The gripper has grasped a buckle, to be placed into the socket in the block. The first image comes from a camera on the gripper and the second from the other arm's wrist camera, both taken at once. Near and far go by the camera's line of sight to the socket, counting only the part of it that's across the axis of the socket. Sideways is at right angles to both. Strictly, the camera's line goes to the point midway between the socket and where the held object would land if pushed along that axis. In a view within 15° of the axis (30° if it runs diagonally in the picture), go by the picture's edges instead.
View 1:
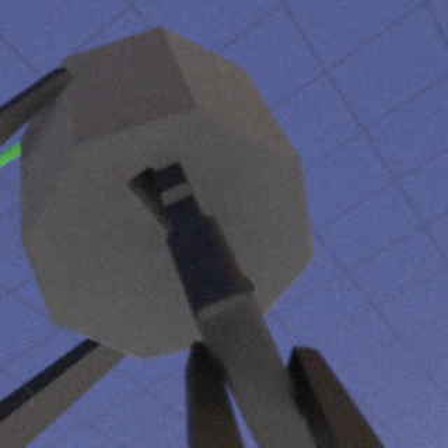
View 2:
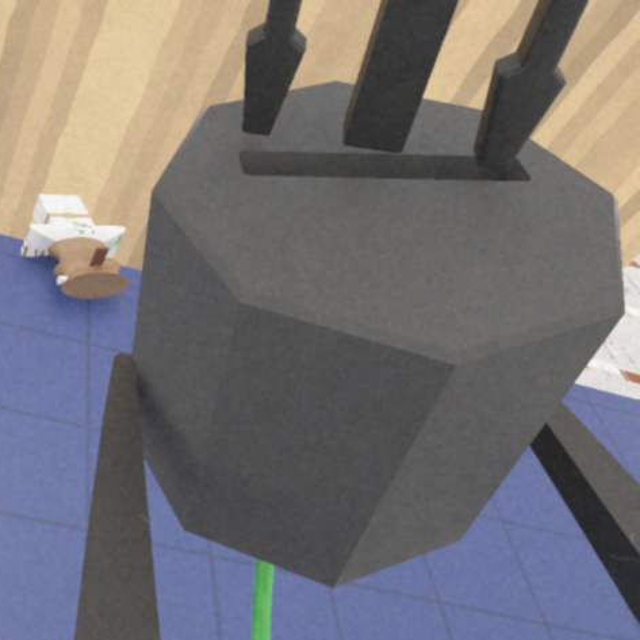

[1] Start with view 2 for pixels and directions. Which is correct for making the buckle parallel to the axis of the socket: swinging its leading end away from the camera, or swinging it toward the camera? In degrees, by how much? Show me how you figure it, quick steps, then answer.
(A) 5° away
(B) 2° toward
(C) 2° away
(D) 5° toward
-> If it were straight, the buckle would be seen about 61° from end-on
It's seen about 63° from end-on
Its back end leans 63 - 61 = 2° away from the camera, so its leading end points toward the camera
Answer: C

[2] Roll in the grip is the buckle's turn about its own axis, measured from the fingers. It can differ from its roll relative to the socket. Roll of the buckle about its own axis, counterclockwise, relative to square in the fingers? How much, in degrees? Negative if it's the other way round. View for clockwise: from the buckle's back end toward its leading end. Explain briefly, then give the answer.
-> Across its leading end, its midline runs from (243, 123) to (505, 160)
Square in the fingers, that would run from (265, 97) to (494, 192)
So it's rolled about 31° counterclockwise
Answer: +31

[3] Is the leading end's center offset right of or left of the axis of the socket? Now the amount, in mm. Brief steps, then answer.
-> Leading end at (370, 141), socket at (381, 165)
Gap along the axis ≈ 2.8 mm
Pushed straight in, it lands at (364, 159)
Its miss has a component of 18.5 px left
Scale that way ≈ 7.88 px/mm
Offset = 18.5 / 7.88 = 2.3 mm
Answer: left, 2.3 mm

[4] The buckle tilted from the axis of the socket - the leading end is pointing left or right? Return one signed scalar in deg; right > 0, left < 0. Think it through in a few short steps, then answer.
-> Leading end at (370, 141)
10 mm back along its center line: (395, 68)
If it were straight, that would be at (394, 70)
The difference has a component of 0.0 px right
At about 8.56 px/mm, that's 0.0 / 8.56 = 0.0 mm
Its back end leans asin(0.0 / 10) = 0° that way
Answer: 0

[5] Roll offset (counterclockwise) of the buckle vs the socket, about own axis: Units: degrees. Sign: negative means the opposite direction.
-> -13
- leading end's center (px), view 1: (196, 235)
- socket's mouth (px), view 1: (193, 238)
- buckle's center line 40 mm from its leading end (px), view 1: (251, 364)
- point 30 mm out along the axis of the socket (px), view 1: (222, 329)
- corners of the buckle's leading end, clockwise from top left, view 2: (245, 113), (502, 150), (508, 171), (241, 132)
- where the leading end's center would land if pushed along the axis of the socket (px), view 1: (194, 227)

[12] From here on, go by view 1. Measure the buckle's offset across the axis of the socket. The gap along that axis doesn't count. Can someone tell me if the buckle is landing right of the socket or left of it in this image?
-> It's landing right of it.
